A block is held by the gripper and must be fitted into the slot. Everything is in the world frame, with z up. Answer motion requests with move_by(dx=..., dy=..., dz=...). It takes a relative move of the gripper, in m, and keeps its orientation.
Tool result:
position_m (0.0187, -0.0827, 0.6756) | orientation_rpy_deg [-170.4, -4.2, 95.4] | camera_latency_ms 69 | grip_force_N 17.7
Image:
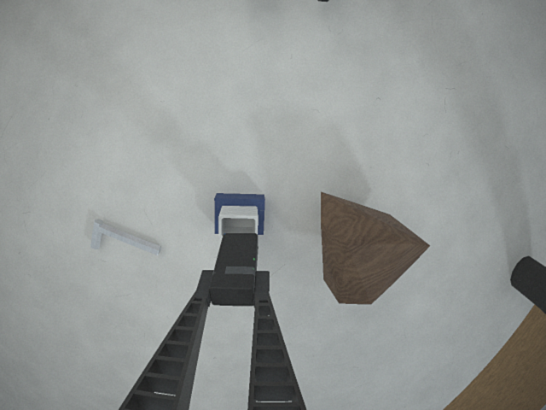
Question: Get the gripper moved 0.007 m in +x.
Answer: move_by(dx=0.0070, dy=0.0000, dz=0.0000)

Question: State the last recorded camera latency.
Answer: 69 ms
